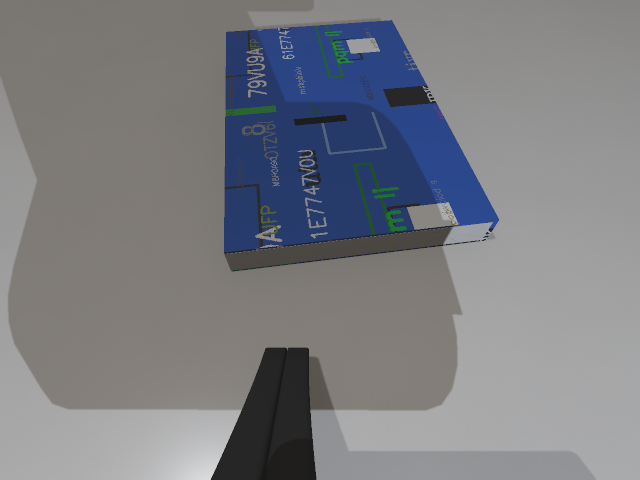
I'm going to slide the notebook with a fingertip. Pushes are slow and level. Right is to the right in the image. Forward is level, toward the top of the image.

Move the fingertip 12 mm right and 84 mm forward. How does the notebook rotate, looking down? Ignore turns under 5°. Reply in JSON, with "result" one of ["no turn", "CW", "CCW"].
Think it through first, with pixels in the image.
The push goes from (287, 352) to (324, 158).
In the image, it goes mostly up.
The center of mass is at (330, 116). Projected to the push's height, it's at (331, 112).
The push's line passes through the center of mass.
Pushing up, through the center of mass, slides it with almost no turn.
Answer: {"result": "no turn"}
